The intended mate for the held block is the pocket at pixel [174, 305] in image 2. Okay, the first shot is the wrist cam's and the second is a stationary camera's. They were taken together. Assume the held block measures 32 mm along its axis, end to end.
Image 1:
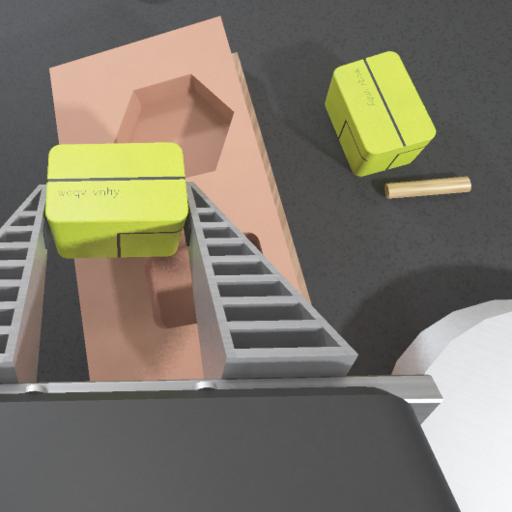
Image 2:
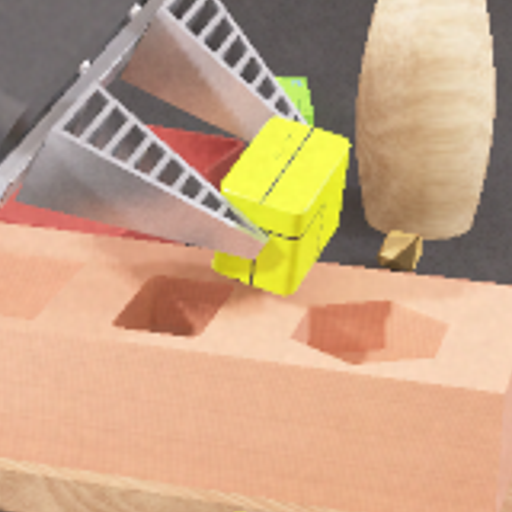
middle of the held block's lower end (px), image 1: [117, 221]
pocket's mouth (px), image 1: [206, 280]
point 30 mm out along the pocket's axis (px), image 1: [195, 271]
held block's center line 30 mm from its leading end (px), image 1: [116, 183]
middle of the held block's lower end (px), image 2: [276, 245]
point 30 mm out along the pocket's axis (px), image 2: [175, 212]
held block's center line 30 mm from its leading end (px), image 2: [286, 169]
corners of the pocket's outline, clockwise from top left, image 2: [152, 274], [237, 285], [198, 338], [108, 326]
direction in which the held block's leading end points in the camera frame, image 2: [-0.09, 0.77, 0.63]
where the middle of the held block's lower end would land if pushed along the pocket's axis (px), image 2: [274, 284]
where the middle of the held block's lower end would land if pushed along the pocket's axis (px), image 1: [126, 228]
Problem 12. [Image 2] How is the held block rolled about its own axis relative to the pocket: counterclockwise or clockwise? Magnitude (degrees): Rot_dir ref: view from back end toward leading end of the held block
clockwise, 6.9°
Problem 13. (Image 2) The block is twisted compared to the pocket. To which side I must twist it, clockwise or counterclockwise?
Counterclockwise
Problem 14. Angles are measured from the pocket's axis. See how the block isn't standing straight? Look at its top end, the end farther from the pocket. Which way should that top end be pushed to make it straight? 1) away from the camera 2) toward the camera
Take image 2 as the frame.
1
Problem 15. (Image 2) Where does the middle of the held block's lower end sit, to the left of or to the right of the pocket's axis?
right
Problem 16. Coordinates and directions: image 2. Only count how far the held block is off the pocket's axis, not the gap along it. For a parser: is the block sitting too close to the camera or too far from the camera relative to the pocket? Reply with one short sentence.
It is too far from the camera.
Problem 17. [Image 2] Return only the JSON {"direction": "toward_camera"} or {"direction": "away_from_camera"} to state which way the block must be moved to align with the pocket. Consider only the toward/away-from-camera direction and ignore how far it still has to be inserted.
{"direction": "toward_camera"}
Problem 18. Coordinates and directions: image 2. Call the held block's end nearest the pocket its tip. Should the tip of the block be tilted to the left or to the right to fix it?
The tip should be tilted to the right.
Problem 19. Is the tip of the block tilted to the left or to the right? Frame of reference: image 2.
The tip is tilted to the left.
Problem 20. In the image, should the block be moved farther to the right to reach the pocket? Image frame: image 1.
Yes
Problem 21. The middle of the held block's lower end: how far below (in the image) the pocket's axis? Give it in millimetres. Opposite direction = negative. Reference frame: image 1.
-20.1
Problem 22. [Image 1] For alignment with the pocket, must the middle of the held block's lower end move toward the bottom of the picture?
yes
